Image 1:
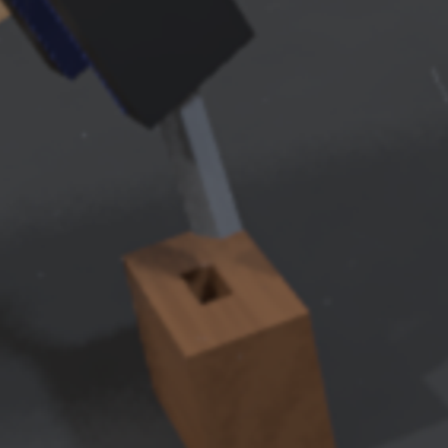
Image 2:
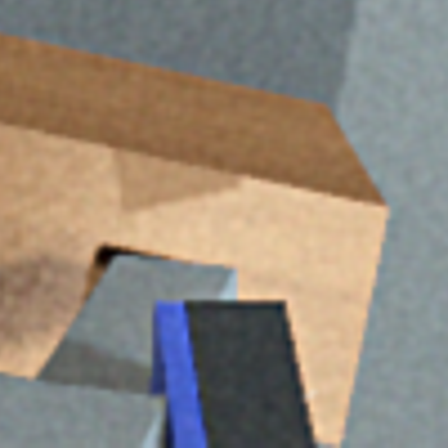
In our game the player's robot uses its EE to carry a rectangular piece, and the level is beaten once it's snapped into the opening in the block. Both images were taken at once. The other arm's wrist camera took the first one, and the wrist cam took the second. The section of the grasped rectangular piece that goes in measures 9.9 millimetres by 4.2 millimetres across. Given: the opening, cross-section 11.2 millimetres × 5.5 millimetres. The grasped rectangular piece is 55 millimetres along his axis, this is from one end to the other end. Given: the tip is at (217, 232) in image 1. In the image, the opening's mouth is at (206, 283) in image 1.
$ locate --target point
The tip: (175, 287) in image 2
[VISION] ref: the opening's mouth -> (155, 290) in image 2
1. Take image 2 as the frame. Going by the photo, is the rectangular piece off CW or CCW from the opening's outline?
It's off 13° CCW.
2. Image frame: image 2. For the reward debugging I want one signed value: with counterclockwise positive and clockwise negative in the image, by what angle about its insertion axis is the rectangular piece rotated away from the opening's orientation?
13°
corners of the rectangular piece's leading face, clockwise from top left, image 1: (193, 234), (215, 225), (242, 229), (220, 239)
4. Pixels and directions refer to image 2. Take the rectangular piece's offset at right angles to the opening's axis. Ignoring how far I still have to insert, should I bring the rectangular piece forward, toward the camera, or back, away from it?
I should bring it back.
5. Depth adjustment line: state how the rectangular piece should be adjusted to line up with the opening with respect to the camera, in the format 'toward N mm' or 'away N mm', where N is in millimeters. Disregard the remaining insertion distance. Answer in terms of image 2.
away 3.2 mm
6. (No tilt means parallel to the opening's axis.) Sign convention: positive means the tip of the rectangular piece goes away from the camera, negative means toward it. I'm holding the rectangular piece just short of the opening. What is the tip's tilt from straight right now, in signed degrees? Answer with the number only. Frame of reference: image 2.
7
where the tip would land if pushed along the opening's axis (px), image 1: (226, 275)
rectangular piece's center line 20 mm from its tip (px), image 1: (180, 114)
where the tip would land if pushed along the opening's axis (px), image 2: (164, 248)
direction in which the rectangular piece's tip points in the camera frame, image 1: [0.29, 0.95, 0.10]
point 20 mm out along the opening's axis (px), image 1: (182, 175)
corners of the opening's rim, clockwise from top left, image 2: (97, 243), (226, 272), (213, 337), (83, 308)
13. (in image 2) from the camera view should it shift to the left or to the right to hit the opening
to the left
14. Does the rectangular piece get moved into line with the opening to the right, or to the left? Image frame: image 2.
left
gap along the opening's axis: 8.2 mm
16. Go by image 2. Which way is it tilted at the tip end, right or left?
right
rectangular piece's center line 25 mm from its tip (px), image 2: (105, 412)
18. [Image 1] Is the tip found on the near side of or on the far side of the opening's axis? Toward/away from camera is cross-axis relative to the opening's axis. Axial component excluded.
far side
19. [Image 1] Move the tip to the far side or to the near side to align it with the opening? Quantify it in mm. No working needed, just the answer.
near side, 0.8 mm
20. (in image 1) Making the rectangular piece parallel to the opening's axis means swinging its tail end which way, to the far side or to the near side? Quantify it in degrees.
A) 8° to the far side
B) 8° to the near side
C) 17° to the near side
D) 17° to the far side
C
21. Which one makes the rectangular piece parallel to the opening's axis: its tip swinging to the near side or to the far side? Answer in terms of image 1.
far side
